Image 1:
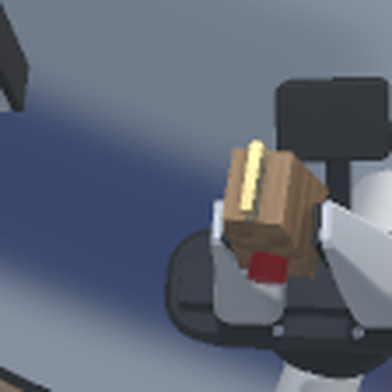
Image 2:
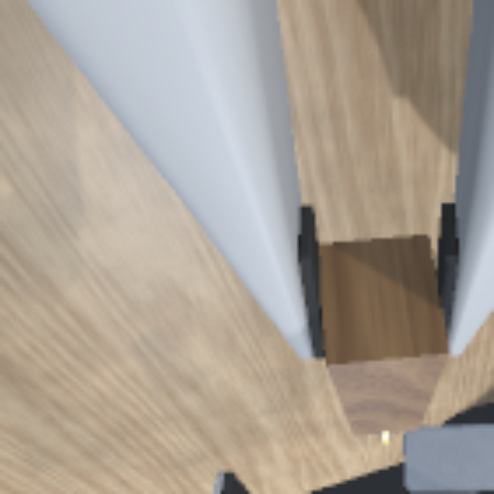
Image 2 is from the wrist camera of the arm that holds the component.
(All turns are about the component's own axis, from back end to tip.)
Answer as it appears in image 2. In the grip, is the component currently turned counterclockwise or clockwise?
Counterclockwise
